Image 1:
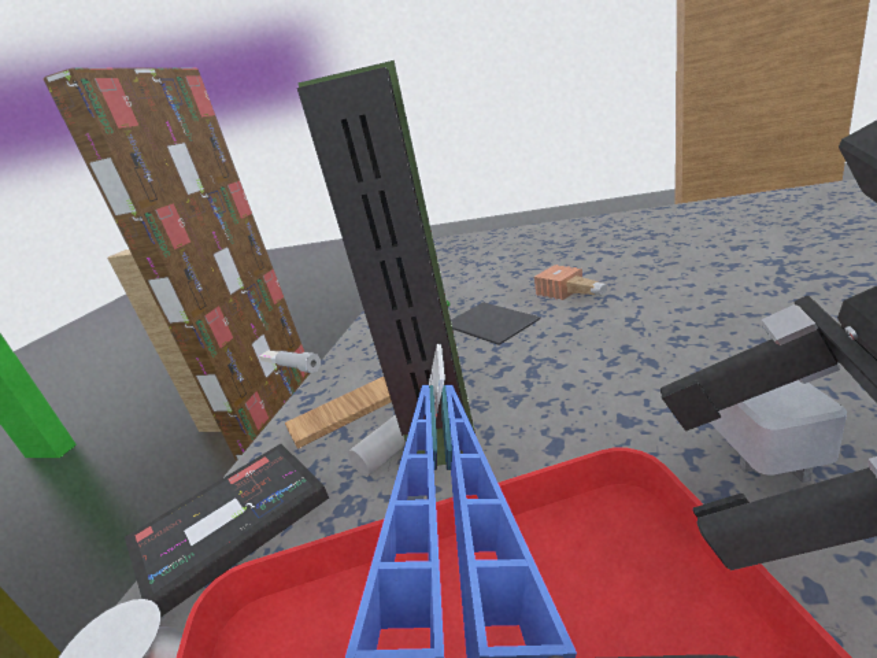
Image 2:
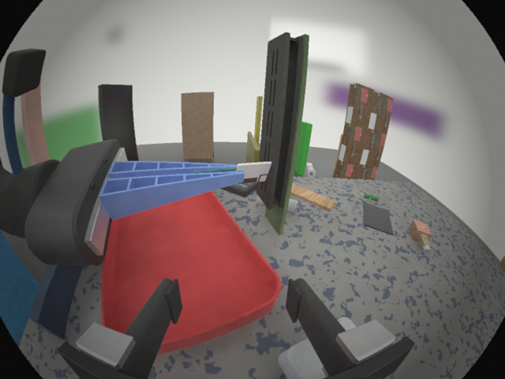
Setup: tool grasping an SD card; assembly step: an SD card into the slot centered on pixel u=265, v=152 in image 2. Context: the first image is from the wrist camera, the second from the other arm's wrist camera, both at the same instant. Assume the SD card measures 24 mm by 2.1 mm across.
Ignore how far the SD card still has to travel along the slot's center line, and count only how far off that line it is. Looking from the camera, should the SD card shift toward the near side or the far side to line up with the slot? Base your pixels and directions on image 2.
Far side

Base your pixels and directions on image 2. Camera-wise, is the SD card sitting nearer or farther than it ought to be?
nearer

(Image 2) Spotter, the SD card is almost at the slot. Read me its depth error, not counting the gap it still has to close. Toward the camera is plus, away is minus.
+5.4 mm

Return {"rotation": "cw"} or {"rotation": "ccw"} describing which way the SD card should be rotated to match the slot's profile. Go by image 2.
{"rotation": "ccw"}

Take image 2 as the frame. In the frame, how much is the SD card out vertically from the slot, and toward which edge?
18.5 mm, toward the bottom edge

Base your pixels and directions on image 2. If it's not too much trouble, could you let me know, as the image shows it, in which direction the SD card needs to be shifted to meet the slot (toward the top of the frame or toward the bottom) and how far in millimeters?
Toward the top of the frame, 18.5 mm

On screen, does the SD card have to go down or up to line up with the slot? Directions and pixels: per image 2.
Up

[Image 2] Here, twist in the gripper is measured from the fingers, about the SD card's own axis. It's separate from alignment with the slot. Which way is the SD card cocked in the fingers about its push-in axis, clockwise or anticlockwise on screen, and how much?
clockwise, 9°

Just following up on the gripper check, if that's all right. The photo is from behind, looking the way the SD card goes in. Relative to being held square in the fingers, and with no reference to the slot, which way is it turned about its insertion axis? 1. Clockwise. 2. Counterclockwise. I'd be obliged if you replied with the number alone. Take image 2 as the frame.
1

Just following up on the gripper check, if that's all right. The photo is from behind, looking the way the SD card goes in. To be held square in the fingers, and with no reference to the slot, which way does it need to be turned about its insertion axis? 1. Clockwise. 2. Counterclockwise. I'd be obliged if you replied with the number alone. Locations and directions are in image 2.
2
